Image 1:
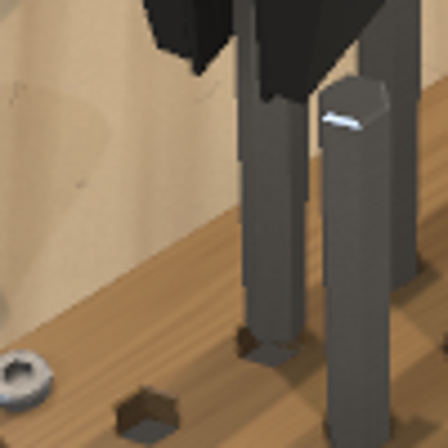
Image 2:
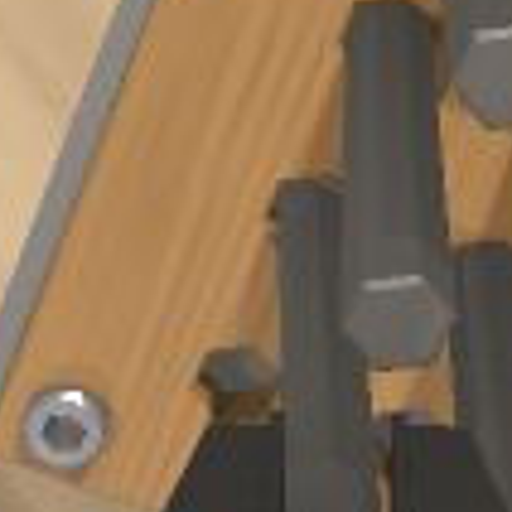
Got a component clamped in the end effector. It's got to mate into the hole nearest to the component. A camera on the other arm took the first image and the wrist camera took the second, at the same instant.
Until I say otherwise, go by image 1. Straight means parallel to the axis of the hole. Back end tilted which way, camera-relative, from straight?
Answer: Toward the camera.
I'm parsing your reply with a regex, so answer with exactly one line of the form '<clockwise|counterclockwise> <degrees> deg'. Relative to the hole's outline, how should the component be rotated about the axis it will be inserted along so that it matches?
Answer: clockwise 21 deg
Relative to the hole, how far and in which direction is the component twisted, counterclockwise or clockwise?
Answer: It's twisted 21° counterclockwise.
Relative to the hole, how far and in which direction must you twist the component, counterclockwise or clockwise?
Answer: Twist it 21° clockwise.
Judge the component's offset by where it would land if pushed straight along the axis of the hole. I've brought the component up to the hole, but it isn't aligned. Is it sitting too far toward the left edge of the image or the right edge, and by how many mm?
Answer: The right edge, 1 mm
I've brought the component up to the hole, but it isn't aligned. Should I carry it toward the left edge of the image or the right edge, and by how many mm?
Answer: The left edge, 1 mm
